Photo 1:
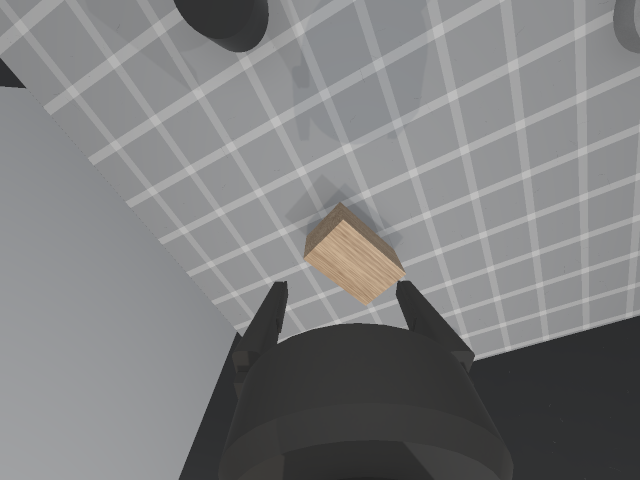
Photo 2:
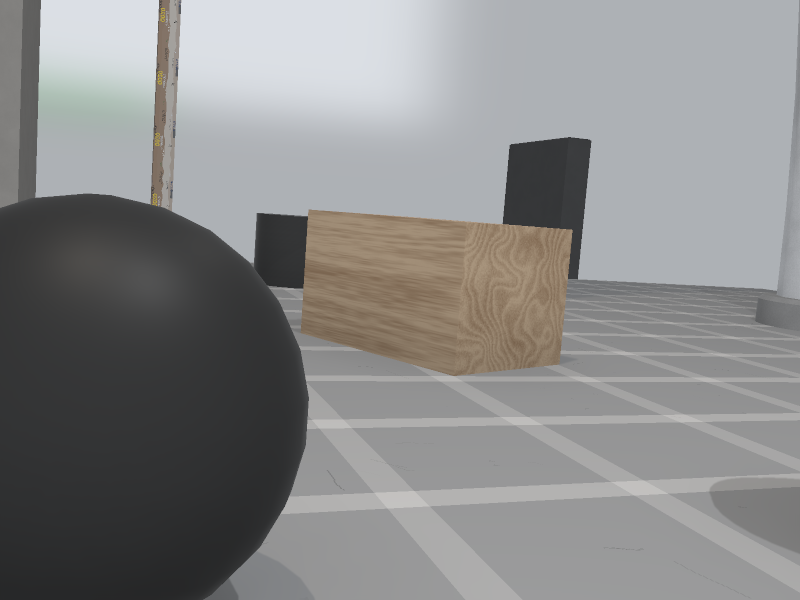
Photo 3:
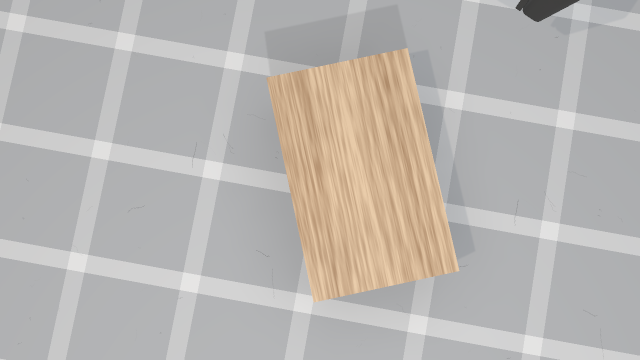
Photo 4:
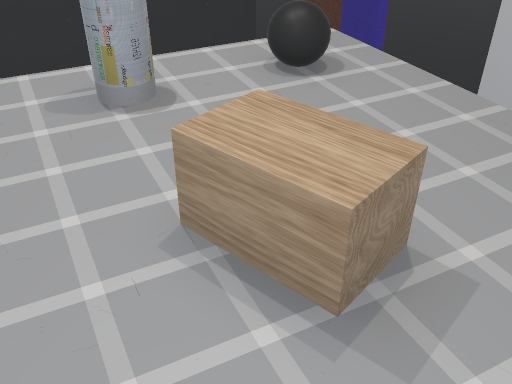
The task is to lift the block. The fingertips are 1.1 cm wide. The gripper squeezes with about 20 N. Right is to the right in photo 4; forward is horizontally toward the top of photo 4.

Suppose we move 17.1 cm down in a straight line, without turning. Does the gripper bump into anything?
Yes
